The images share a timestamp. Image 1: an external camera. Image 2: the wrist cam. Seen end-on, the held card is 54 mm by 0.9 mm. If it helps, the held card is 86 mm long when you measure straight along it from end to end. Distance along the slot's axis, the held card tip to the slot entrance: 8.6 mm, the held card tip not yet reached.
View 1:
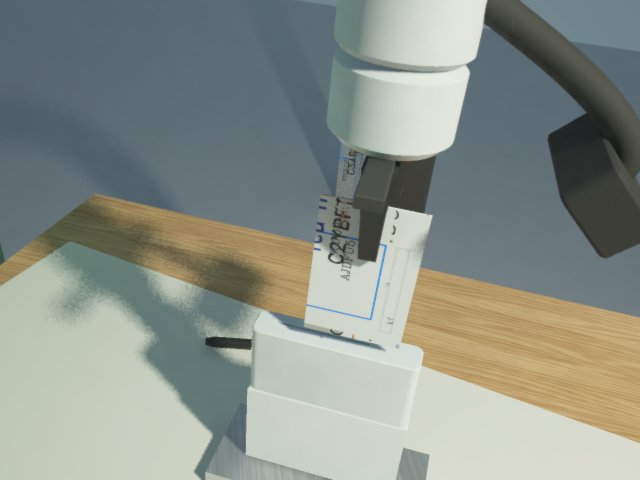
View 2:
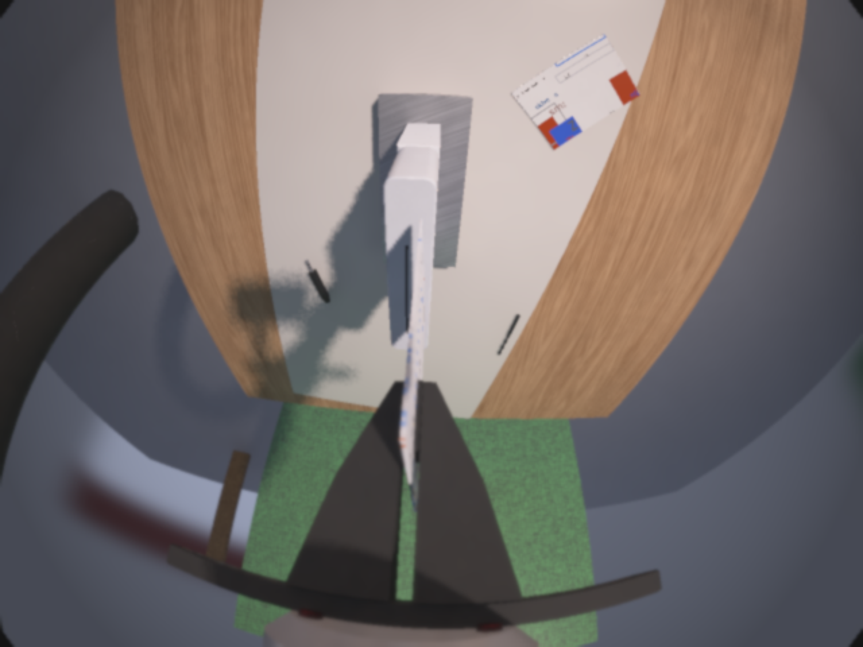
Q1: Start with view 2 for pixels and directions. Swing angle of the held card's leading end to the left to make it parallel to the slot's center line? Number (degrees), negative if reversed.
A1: -0.4
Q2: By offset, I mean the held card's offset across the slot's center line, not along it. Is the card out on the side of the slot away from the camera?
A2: No
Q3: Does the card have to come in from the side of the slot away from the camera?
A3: No
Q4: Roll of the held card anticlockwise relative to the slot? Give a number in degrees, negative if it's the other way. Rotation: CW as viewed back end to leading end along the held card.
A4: 2.7
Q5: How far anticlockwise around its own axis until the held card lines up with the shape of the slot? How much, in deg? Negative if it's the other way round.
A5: -2.7
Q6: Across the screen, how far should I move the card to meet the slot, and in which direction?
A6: 6.3 mm to the left
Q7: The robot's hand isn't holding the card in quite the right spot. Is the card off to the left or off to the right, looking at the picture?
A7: It's off to the right.
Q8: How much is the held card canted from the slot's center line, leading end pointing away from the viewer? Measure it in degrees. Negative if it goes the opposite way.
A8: 1.8
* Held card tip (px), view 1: (351, 337)
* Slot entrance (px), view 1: (323, 333)
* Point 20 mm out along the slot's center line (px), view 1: (326, 306)
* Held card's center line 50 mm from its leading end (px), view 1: (364, 265)
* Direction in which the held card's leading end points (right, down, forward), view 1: [-0.11, 0.83, 0.55]
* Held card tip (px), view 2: (422, 277)
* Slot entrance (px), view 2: (406, 294)
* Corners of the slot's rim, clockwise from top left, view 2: (405, 247), (408, 247), (408, 332), (405, 332)
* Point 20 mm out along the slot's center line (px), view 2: (402, 325)
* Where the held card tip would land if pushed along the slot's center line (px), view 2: (423, 265)
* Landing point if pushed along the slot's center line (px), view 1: (349, 349)
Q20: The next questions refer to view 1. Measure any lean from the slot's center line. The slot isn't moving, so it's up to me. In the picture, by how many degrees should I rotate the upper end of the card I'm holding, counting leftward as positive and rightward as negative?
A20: 1.7°
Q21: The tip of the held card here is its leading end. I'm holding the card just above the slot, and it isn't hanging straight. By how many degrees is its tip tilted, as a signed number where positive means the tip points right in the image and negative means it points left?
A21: -1.7°
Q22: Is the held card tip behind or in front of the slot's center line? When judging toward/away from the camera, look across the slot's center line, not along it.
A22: In front
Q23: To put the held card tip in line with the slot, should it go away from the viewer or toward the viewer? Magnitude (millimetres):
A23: Away, 10.1 mm
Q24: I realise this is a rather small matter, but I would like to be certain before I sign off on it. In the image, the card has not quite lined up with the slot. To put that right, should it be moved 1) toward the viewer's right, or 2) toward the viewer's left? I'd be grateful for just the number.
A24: 2
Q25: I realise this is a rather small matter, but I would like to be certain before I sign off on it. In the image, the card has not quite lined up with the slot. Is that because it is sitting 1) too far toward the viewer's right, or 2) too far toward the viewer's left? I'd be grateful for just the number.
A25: 1
